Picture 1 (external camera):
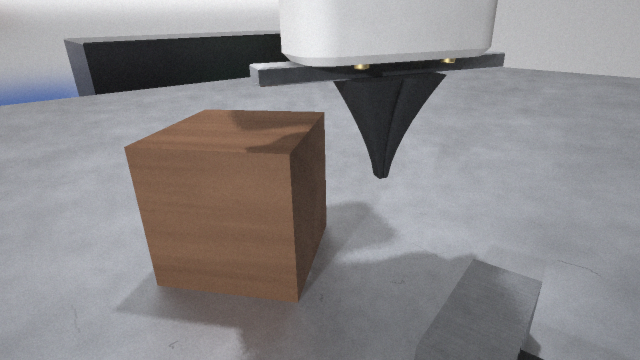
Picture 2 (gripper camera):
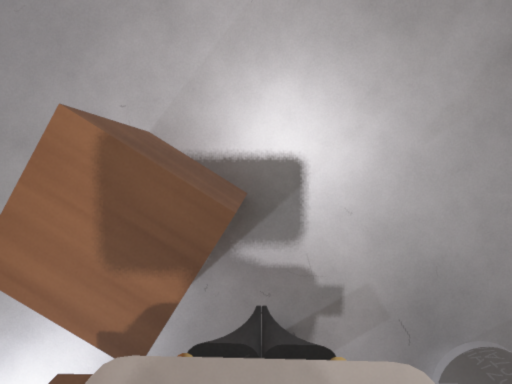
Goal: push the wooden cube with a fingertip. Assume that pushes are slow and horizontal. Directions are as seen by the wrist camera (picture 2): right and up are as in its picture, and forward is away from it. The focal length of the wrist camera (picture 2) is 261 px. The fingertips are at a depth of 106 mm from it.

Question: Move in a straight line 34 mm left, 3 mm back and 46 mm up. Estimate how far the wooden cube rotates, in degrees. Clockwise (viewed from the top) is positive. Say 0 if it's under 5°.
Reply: -33

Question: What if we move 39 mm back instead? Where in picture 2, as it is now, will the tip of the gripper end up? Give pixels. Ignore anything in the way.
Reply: (264, 377)

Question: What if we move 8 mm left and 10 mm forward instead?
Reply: (242, 301)

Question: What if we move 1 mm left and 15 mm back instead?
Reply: (259, 331)

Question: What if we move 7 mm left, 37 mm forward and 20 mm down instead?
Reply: (246, 317)

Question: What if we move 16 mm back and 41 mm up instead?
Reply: (262, 214)
